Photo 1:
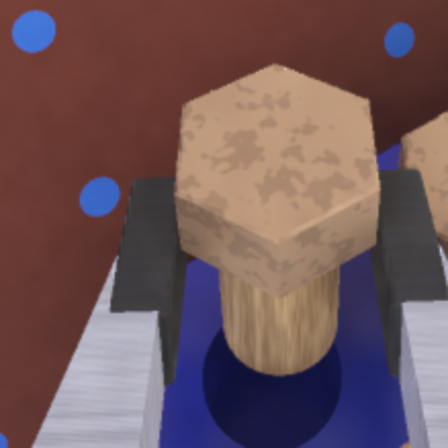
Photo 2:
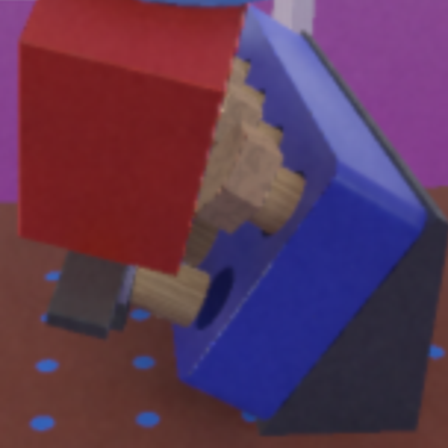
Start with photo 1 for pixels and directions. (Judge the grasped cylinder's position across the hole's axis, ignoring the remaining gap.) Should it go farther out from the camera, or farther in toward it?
Farther in toward the camera, 7.4 mm.
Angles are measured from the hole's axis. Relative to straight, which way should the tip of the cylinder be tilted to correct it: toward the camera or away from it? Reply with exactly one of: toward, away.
away
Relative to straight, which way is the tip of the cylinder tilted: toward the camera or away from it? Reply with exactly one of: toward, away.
toward
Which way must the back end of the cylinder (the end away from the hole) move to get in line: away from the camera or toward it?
Toward it
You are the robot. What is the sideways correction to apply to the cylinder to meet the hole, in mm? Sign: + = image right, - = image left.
-1.6 mm
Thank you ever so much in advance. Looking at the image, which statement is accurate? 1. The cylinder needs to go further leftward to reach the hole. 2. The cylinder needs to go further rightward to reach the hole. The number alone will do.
1
